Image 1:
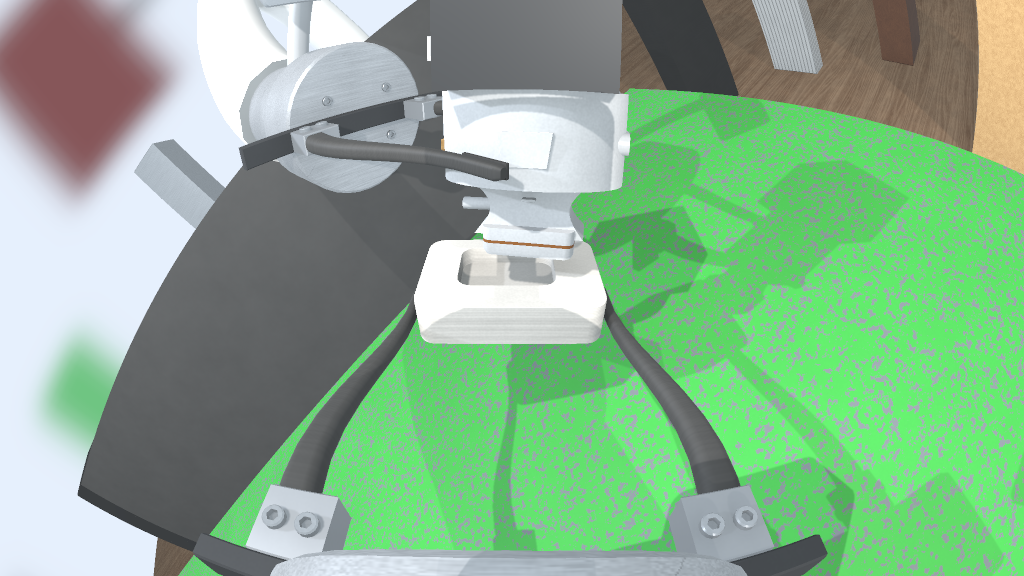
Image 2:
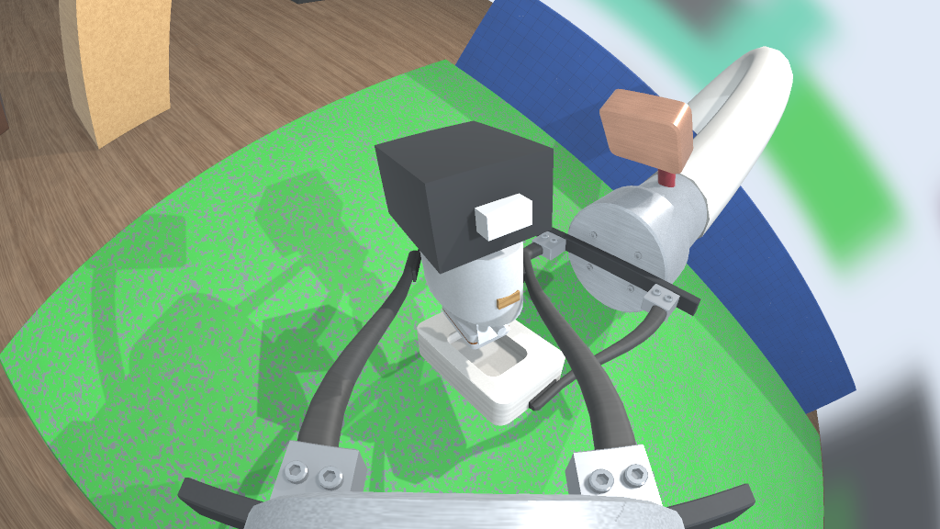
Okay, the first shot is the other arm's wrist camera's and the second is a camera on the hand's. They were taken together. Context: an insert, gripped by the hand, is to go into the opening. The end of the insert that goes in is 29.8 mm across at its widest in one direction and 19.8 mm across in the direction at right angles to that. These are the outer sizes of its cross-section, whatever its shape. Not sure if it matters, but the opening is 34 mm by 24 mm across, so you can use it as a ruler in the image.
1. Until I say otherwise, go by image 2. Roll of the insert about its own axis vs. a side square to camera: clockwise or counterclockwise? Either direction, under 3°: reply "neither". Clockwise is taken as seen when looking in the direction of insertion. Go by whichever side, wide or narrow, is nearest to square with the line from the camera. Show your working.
Across its tip, its midline runs from (456, 331) to (492, 314)
Square to the camera, that would run from (454, 325) to (495, 320)
So it's rolled about 25° counterclockwise
Final answer: Counterclockwise
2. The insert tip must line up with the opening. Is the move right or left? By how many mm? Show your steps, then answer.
Tip at (475, 322), opening at (486, 345)
Gap along the axis ≈ 8.2 mm
Pushed straight in, it lands at (474, 336)
Its miss has a component of 12.0 px left
Scale that way ≈ 2.16 px/mm
Offset = 12.0 / 2.16 = 5.6 mm
Final answer: Right, 5.6 mm
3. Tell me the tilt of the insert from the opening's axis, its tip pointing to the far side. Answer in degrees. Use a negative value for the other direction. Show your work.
Tip at (475, 322)
50 mm back along its center line: (464, 227)
If it were straight, that would be at (477, 222)
The difference has a component of 4.7 px to the near side
At about 1.13 px/mm, that's 4.7 / 1.13 = 4.2 mm
Its rear end leans asin(4.2 / 50) = 5° that way, so its tip points to the far side
Final answer: 5
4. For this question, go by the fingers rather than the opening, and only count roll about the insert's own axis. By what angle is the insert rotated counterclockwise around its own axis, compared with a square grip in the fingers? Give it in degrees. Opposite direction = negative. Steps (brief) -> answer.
Across its tip, its midline runs from (456, 331) to (492, 314)
Square in the fingers, that would run from (454, 324) to (495, 321)
So it's rolled about 29° counterclockwise
Final answer: 29
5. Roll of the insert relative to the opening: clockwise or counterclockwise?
Clockwise
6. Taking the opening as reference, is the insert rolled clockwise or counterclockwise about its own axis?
Clockwise
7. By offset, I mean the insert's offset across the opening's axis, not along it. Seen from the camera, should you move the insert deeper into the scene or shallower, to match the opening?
Shallower
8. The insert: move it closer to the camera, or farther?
Closer
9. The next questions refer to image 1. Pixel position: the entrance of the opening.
(506, 265)
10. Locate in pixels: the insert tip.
(530, 245)
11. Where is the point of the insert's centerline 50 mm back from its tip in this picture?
(533, 98)
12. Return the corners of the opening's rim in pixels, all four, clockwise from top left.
(463, 248), (551, 248), (557, 285), (455, 285)
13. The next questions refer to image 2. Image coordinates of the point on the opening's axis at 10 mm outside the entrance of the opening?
(487, 329)
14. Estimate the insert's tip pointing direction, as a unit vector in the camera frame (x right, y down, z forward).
[0.09, 0.81, 0.59]
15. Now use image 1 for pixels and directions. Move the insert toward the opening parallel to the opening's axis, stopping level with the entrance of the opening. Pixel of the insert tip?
(530, 265)
